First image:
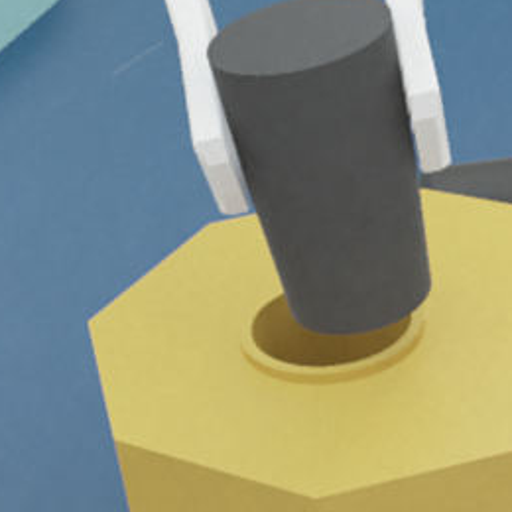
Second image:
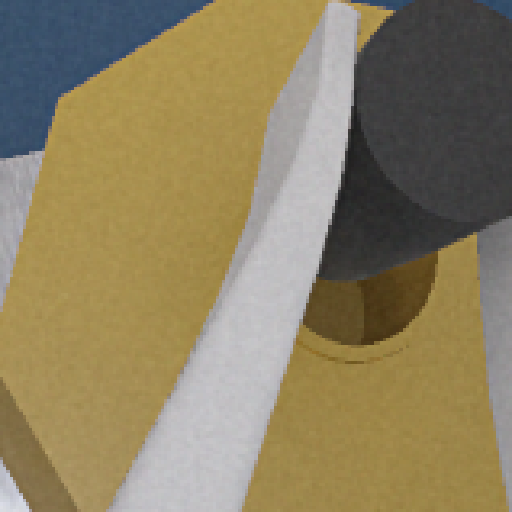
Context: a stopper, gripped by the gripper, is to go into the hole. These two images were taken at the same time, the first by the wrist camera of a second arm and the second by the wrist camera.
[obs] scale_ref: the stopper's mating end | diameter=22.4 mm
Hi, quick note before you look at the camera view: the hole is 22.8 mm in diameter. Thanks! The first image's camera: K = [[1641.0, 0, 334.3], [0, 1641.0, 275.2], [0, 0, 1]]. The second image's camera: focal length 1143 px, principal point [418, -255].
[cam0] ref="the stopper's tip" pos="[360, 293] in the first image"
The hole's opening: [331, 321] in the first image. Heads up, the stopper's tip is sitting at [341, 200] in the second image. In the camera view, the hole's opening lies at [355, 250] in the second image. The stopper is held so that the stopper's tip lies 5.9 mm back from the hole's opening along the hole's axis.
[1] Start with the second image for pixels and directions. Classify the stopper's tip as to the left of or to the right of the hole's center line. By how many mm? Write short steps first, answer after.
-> Tip at [341, 200], hole at [355, 250]
Gap along the axis ≈ 5.9 mm
Pushed straight in, it lands at [330, 212]
Its miss has a component of 26.2 px to the left
Scale that way ≈ 7.33 px/mm
Offset = 26.2 / 7.33 = 3.6 mm
Answer: left, 3.6 mm

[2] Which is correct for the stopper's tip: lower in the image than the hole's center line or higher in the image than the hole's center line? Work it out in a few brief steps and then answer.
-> Tip at [341, 200], hole at [355, 250]
Gap along the axis ≈ 5.9 mm
Pushed straight in, it lands at [330, 212]
Its miss has a component of 35.1 px toward the top of the picture
Scale that way ≈ 7.89 px/mm
Offset = 35.1 / 7.89 = 4.4 mm
Answer: higher

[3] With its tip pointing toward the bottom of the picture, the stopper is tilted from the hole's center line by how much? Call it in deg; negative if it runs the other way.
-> -1

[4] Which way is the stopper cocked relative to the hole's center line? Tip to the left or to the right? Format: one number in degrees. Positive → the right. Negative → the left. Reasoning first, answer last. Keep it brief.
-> Tip at [341, 200]
30 mm back along its center line: [430, 129]
If it were straight, that would be at [405, 121]
The difference has a component of 24.8 px to the right
At about 8.72 px/mm, that's 24.8 / 8.72 = 2.8 mm
Its rear end leans asin(2.8 / 30) = 5° that way, so its tip points to the left
Answer: -5
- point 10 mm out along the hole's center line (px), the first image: [322, 259]
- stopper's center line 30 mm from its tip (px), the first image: [314, 97]
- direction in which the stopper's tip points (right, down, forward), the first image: [0.21, 0.84, 0.50]
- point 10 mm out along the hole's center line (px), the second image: [375, 229]
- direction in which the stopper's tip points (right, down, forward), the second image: [-0.38, 0.55, 0.74]
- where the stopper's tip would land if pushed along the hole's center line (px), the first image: [365, 330]
